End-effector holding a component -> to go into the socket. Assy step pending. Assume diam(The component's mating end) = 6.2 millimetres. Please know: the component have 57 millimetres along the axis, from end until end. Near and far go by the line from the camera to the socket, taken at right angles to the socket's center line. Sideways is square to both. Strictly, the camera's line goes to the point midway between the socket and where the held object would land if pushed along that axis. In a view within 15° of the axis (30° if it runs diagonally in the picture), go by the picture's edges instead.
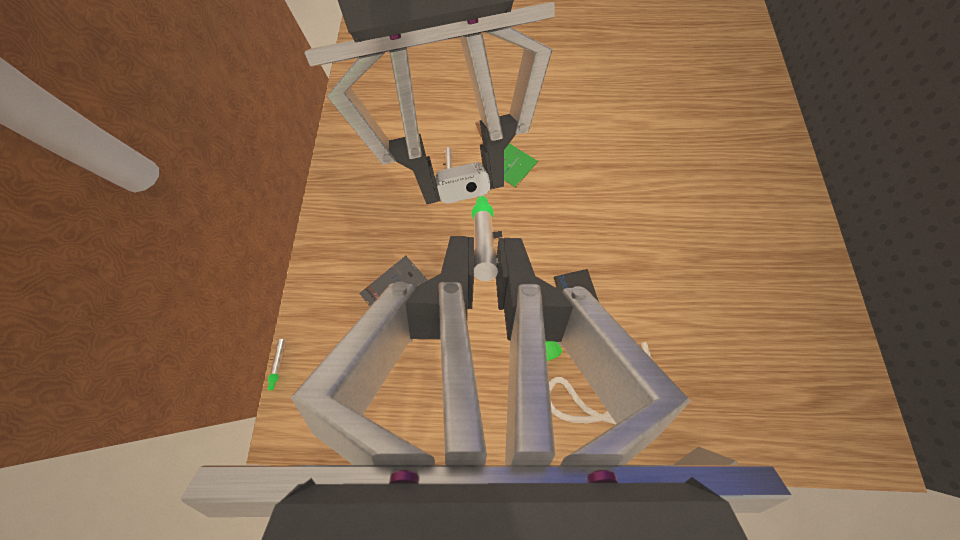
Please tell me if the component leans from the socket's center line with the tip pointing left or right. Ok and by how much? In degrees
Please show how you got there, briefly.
Tip at (481, 200)
50 mm back along its center line: (485, 260)
If it were straight, that would be at (508, 257)
The difference has a component of 22.4 px left
At about 2.58 px/mm, that's 22.4 / 2.58 = 8.7 mm
Its rear end leans asin(8.7 / 50) = 10° that way, so its tip points right
Final answer: Right, 10 deg
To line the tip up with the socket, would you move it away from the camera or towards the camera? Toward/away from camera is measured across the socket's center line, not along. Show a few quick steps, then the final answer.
Tip at (481, 200), socket at (471, 187)
Gap along the axis ≈ 29.4 mm
Pushed straight in, it lands at (471, 177)
Its miss has a component of 8.2 px towards the camera
Scale that way ≈ 1.6 px/mm
Offset = 8.2 / 1.6 = 5.1 mm
Final answer: Away
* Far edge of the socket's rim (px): (473, 191)
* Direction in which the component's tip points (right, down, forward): [-0.02, -0.63, 0.77]
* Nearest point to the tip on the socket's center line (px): (481, 210)
